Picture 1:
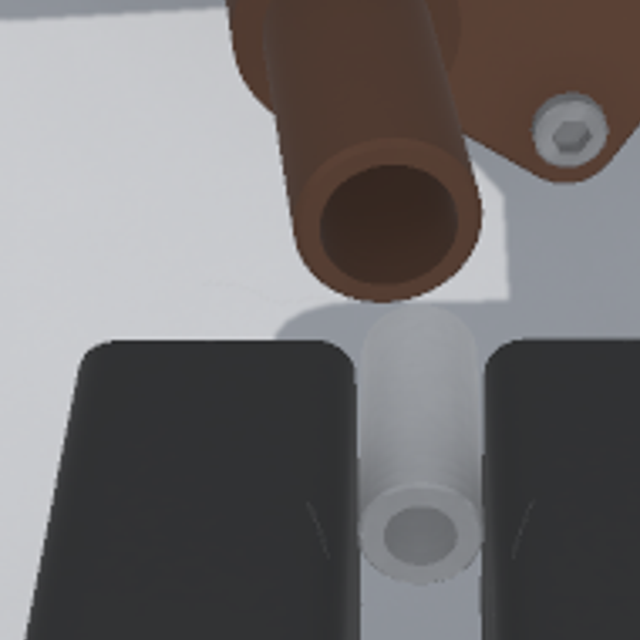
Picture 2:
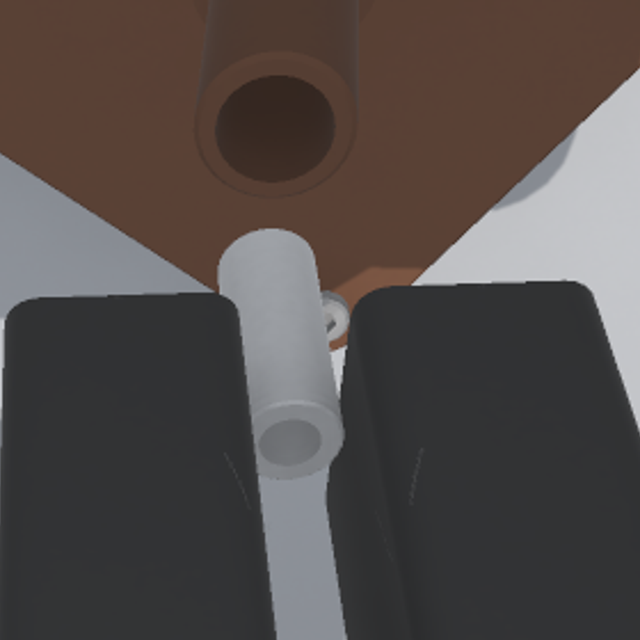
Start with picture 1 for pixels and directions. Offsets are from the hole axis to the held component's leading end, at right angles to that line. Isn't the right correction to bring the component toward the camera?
No
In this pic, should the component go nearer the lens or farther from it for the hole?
Farther
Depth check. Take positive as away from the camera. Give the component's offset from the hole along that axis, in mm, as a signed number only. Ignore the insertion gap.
-1.2
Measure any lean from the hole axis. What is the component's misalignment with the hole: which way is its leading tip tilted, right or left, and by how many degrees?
Right, 6 degrees
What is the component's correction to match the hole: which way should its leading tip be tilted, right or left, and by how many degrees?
Left, 6 degrees
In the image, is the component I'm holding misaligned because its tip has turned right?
Yes
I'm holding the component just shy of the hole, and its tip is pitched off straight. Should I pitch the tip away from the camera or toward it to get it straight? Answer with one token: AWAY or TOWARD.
TOWARD
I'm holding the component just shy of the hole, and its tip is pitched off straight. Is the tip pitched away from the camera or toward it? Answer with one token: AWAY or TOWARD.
AWAY
